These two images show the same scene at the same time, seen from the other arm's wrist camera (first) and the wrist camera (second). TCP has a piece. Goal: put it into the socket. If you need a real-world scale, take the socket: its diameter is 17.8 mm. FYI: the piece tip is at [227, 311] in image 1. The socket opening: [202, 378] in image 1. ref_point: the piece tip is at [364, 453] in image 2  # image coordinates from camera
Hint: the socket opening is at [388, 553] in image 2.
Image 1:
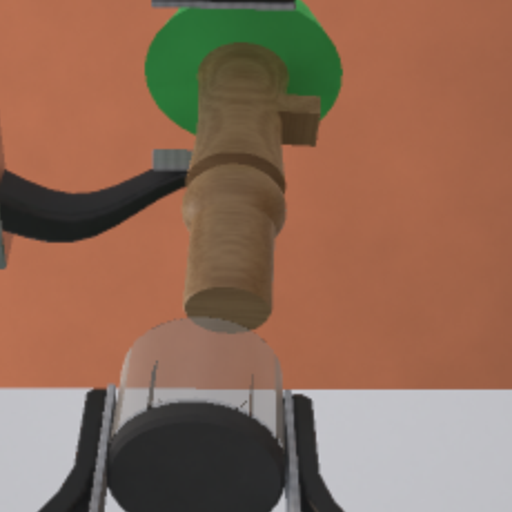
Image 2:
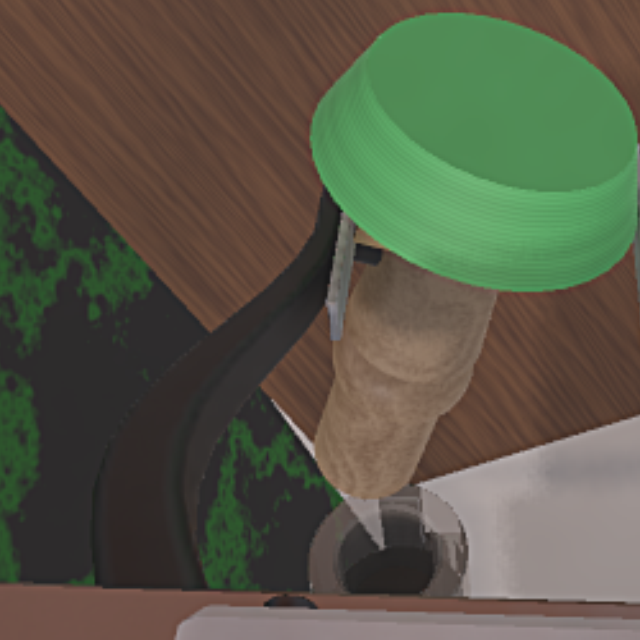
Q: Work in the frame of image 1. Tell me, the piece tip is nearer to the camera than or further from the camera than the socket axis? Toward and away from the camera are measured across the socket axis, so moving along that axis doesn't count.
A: further
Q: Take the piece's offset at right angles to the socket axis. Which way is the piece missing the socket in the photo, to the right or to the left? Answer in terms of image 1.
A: It's missing it to the right.
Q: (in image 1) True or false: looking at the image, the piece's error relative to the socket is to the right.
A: True
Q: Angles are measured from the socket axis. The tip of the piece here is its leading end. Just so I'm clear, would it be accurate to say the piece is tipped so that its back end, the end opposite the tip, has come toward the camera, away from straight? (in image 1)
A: Yes
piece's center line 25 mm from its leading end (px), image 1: [233, 211]
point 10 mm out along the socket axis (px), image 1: [204, 341]
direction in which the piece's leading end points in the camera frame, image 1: [-0.06, 0.82, -0.56]
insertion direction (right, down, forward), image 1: [-0.03, 0.60, -0.80]
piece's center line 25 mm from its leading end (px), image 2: [403, 355]
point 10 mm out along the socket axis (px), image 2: [383, 519]
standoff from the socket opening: 22.5 mm
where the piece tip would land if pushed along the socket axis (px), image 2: [375, 532]
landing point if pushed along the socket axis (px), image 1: [223, 390]
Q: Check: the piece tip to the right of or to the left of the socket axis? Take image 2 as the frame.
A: left
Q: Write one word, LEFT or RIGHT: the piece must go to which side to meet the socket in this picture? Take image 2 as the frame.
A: RIGHT
